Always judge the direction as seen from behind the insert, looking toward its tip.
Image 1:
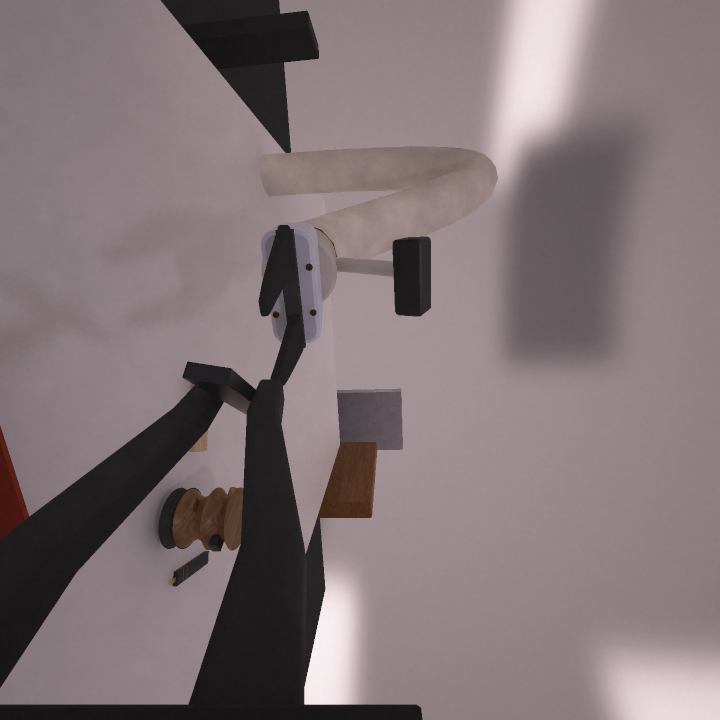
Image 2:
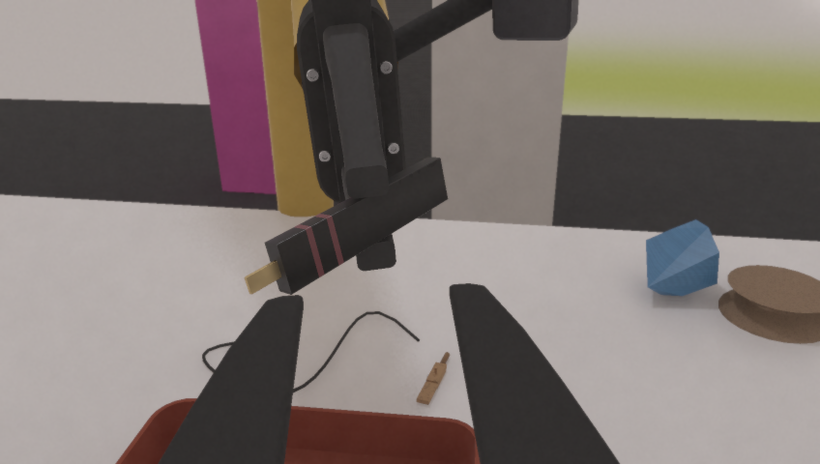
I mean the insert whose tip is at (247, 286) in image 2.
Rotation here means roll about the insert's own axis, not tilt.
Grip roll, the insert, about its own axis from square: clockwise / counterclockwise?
clockwise
